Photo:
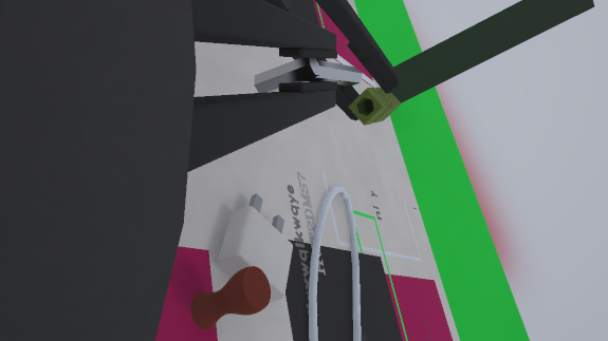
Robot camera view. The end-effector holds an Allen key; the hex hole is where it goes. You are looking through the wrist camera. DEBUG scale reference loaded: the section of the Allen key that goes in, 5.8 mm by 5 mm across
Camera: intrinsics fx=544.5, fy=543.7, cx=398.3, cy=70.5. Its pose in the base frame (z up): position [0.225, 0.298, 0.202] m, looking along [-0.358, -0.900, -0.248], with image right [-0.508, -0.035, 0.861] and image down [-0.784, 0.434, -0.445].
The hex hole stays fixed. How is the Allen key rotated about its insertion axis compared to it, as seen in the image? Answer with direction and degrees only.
clockwise 24.0 degrees
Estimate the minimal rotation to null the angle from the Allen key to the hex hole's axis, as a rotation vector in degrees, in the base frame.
[-1, 0, 2]
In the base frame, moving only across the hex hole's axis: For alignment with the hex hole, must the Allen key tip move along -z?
Yes
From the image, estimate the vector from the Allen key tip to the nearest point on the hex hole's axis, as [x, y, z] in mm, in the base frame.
[-7.8, 4.5, -3.2]
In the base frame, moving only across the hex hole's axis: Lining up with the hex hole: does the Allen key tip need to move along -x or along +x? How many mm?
-x, 8 mm
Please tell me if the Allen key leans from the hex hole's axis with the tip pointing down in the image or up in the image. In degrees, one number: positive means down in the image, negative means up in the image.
+2.5
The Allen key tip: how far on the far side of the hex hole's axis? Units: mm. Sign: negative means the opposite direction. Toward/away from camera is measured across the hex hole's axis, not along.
0
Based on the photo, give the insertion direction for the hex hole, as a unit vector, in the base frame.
[-0.49, -0.87, -0.02]
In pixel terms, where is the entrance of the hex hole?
(365, 106)
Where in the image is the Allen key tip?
(354, 76)
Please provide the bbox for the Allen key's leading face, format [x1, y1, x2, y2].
[345, 67, 362, 85]
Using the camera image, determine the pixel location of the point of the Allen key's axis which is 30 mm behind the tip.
(313, 70)
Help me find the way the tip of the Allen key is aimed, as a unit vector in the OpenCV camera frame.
[0.26, 0.06, 0.96]
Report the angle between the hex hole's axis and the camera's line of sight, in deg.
18.7 degrees
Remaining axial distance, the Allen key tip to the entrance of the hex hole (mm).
8 mm
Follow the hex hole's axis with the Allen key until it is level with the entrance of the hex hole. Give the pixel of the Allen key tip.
(362, 76)
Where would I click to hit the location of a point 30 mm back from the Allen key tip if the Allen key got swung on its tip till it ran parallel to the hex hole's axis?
(313, 75)
